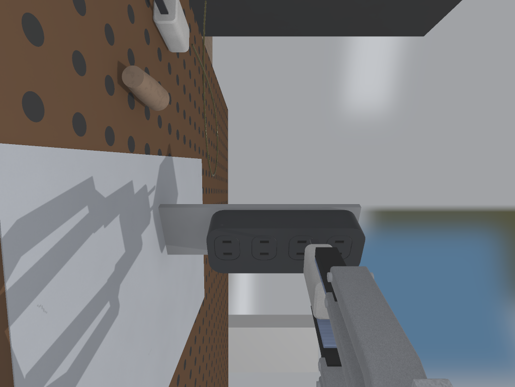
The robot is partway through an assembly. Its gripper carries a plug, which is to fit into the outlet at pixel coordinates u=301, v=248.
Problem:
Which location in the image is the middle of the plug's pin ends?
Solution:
(313, 246)
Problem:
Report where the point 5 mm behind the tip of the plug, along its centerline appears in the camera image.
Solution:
(314, 249)
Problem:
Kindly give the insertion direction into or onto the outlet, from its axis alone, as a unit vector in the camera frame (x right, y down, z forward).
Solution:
[0.00, -0.50, 0.87]
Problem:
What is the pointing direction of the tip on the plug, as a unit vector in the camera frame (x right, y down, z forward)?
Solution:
[0.00, -0.36, 0.93]
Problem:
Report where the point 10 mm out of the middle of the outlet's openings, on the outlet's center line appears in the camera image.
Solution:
(302, 256)
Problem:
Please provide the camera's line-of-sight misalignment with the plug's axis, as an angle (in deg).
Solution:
33 degrees
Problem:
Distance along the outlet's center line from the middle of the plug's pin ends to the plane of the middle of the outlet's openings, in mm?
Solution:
9 mm
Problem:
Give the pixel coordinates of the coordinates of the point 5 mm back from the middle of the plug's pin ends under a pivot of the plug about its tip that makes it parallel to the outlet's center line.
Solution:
(314, 250)
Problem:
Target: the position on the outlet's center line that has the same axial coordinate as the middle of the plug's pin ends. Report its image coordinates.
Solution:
(302, 255)
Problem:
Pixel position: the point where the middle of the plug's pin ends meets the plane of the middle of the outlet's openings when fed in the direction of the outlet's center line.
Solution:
(311, 238)
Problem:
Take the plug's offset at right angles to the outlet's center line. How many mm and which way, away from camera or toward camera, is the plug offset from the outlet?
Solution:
7 mm toward the camera.
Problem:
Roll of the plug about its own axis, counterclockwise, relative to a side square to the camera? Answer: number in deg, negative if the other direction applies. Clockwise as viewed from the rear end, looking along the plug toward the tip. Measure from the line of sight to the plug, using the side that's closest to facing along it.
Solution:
-19
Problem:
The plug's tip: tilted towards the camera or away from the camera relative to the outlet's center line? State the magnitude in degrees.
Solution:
away, 8 degrees
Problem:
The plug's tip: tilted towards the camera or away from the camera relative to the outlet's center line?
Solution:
away
